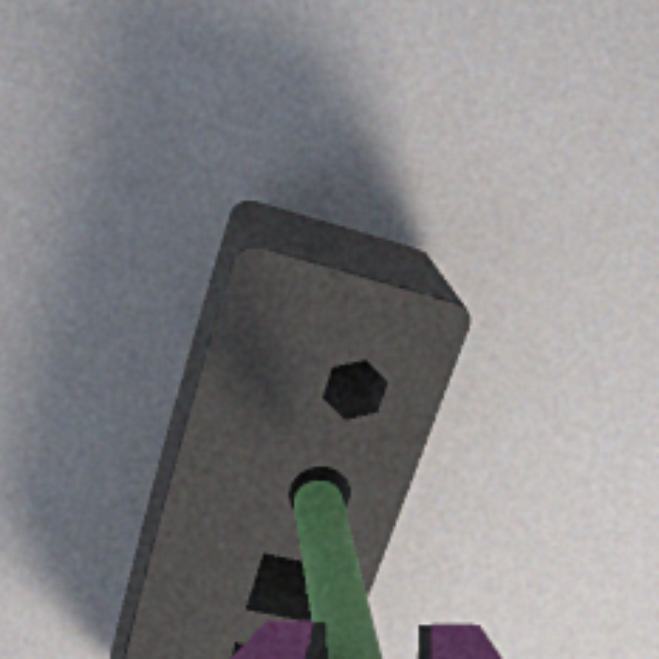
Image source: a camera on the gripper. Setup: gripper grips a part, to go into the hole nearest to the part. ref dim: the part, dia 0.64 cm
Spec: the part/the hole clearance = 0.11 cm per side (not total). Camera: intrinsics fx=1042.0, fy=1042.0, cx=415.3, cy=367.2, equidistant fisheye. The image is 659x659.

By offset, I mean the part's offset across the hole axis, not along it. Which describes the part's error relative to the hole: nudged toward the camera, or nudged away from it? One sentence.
It's nudged toward the camera.
